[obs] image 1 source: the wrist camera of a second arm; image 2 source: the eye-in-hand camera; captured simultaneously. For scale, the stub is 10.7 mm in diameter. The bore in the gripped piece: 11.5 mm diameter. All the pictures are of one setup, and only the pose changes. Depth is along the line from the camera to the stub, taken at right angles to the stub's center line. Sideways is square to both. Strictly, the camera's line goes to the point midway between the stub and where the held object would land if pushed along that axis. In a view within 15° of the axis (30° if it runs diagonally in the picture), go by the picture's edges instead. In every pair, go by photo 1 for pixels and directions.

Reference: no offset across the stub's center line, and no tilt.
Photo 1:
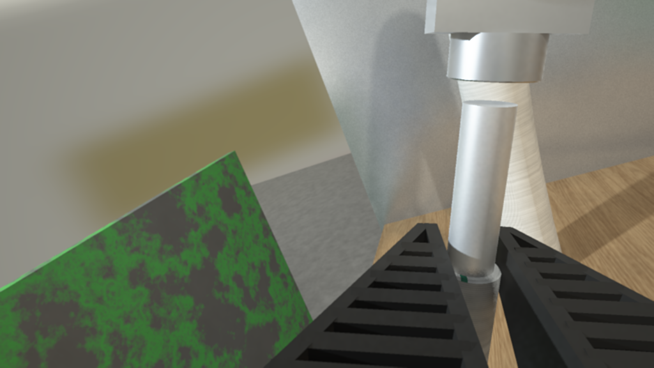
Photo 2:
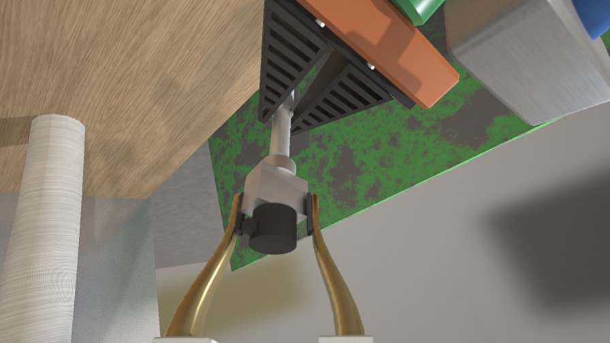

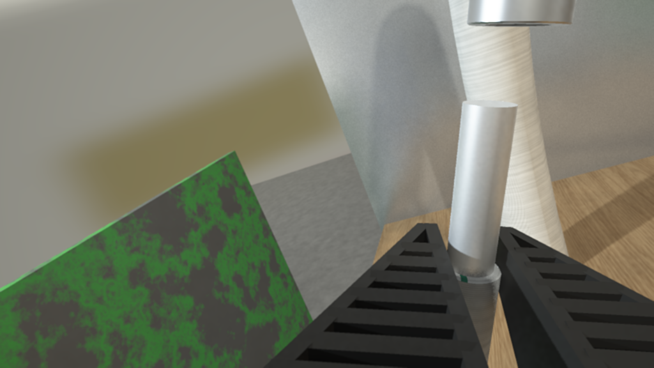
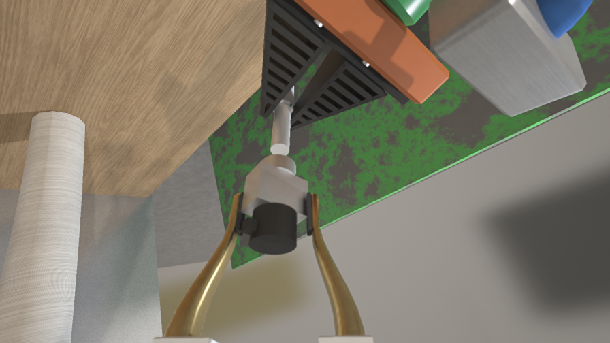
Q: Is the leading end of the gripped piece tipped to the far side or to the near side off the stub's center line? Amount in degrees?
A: 0°

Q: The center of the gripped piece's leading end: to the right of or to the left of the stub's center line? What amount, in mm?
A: right, 3.1 mm

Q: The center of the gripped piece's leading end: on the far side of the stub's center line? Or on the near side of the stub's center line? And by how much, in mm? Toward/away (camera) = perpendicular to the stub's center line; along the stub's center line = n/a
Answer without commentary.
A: near side, 2.6 mm

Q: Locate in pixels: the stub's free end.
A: (489,103)

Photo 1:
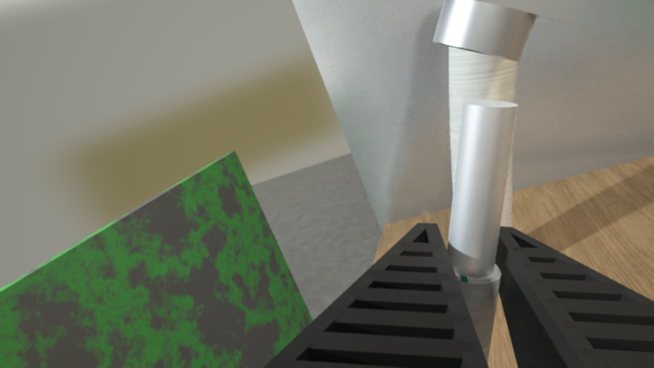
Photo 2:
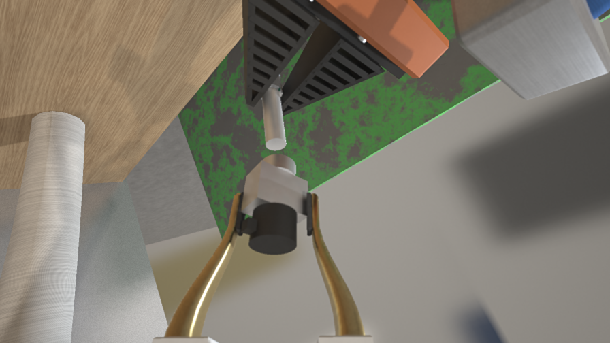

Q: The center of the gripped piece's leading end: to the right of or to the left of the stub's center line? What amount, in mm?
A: left, 4.0 mm

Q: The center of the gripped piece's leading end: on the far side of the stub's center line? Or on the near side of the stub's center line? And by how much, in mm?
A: far side, 3.1 mm

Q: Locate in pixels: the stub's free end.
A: (489,103)
